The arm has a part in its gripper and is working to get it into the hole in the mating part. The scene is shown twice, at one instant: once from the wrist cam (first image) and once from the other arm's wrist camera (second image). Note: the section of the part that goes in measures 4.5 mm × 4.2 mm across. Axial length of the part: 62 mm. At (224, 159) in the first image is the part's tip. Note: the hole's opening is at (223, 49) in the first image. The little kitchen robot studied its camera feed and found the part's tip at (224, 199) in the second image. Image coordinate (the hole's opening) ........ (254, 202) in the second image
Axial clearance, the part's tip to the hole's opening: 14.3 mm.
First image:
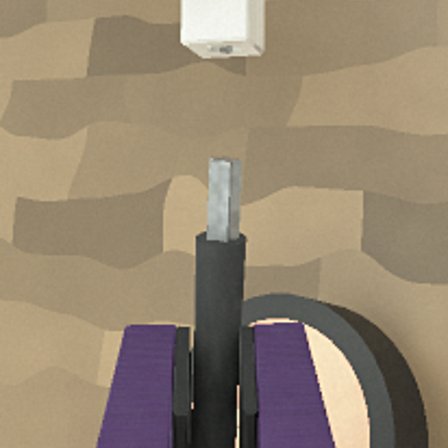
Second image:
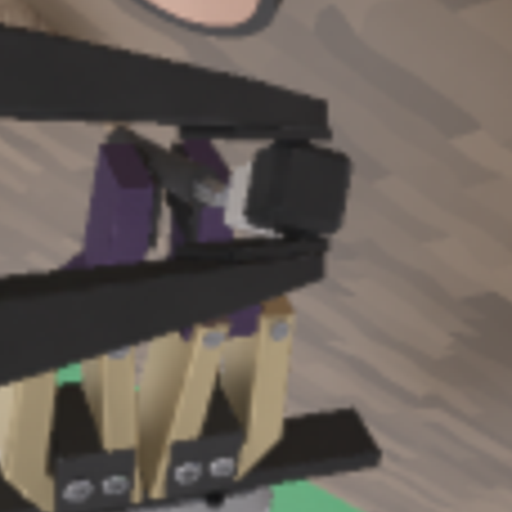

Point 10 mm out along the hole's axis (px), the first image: (223, 124)
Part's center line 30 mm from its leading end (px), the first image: (215, 387)
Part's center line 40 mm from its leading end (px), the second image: (150, 159)
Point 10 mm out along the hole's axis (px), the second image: (233, 208)
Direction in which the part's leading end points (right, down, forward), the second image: [0.44, 0.21, -0.87]
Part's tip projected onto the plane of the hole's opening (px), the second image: (254, 189)
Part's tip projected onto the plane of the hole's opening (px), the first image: (224, 53)

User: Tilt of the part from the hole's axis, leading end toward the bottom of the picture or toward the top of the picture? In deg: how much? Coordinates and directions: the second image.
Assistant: Down, 18 degrees

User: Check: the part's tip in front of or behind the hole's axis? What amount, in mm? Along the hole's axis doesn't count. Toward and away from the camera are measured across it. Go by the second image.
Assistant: Behind, 1 mm

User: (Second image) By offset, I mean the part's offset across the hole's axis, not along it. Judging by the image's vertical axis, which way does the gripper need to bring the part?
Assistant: Down

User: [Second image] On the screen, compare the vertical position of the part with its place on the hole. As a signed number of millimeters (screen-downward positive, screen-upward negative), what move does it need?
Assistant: +2 mm

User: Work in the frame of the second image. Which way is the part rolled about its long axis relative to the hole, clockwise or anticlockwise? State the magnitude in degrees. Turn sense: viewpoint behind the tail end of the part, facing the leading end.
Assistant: Hard to tell from this view: somewhere between 18 degrees clockwise and 21 degrees anticlockwise. I'd look again from closer, or from another side.

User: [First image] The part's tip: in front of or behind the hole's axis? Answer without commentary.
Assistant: Behind

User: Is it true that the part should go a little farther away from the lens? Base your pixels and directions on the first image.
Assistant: No
